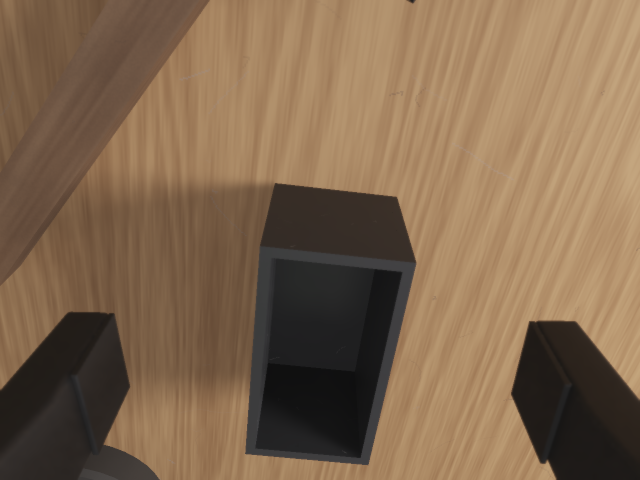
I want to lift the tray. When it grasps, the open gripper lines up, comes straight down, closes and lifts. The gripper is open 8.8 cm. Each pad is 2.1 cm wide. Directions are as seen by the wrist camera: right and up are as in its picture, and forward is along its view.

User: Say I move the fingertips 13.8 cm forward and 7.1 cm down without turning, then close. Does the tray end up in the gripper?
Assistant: No

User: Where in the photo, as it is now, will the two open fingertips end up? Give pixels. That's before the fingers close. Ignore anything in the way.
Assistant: (231, 435) and (411, 439)

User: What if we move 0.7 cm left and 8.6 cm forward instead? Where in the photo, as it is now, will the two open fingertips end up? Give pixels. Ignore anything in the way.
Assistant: (189, 303) and (415, 307)

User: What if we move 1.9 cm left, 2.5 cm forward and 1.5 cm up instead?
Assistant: (88, 277) and (415, 283)
